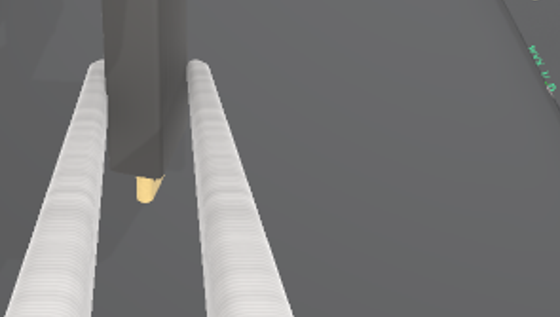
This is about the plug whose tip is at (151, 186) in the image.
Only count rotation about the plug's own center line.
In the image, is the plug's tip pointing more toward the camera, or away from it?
Away

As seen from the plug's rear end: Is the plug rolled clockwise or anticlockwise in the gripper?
Clockwise
